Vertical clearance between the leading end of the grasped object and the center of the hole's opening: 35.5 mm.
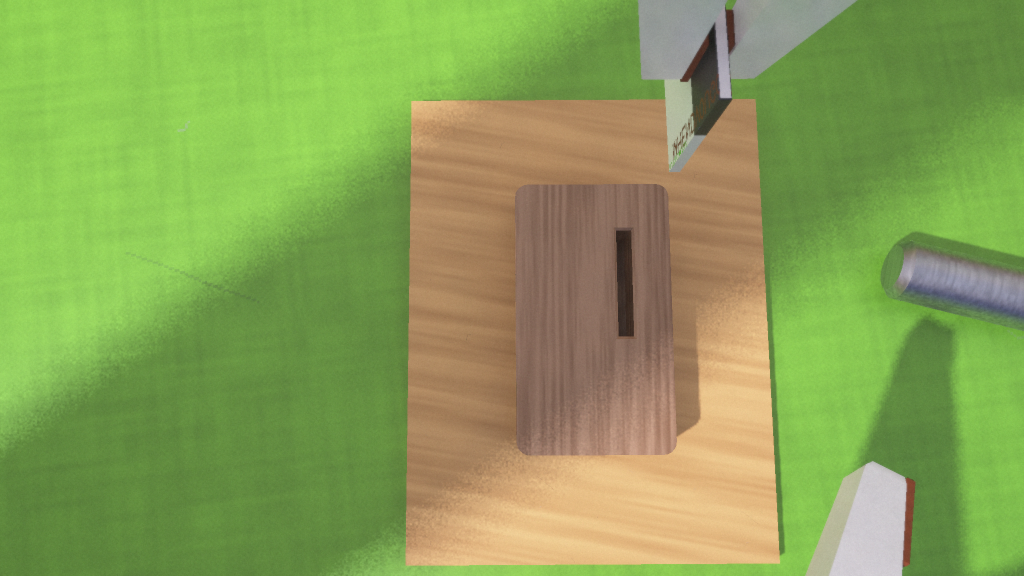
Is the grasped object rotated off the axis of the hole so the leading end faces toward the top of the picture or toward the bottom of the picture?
down

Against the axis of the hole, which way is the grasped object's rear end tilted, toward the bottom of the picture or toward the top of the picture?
up

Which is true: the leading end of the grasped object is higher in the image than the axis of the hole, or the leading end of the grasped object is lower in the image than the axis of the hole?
higher

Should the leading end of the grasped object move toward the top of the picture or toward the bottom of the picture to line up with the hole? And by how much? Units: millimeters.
28.2 mm down

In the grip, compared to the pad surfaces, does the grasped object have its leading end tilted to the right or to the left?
left
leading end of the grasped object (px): [671, 114]
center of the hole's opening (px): [625, 282]
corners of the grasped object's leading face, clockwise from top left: [662, 57], [673, 58], [679, 172], [668, 172]
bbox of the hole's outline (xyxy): [616, 229, 634, 336]
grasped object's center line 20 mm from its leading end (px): [699, 64]
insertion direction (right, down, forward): [0.00, 0.14, 0.99]
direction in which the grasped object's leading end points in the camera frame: [-0.04, 0.20, 0.98]
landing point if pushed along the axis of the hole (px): [641, 167]
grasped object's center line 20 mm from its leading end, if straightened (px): [695, 71]
